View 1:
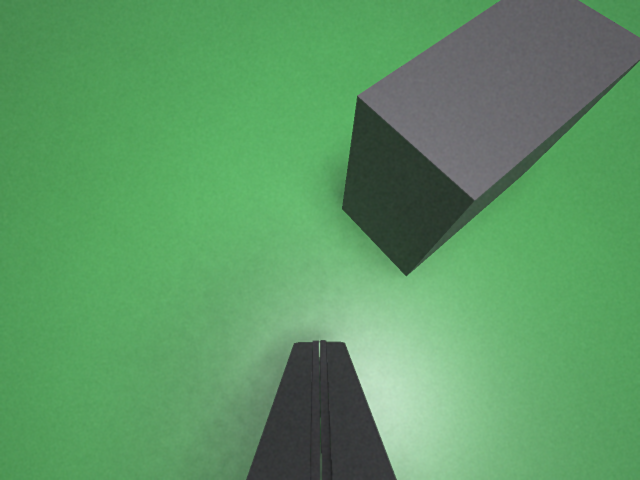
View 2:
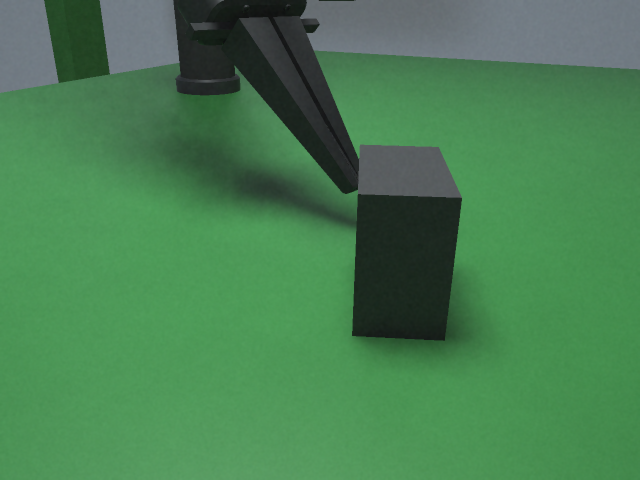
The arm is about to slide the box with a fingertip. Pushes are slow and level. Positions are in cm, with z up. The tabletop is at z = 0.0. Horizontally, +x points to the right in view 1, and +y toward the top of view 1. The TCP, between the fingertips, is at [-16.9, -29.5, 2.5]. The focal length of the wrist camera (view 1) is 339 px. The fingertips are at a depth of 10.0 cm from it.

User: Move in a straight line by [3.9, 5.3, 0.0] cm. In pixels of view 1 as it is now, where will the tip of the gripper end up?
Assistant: [430, 192]

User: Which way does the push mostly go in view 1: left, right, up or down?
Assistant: up

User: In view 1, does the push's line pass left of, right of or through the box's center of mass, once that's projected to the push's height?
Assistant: Through it

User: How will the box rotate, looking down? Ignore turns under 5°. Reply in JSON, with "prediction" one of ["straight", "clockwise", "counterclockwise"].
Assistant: {"prediction": "straight"}
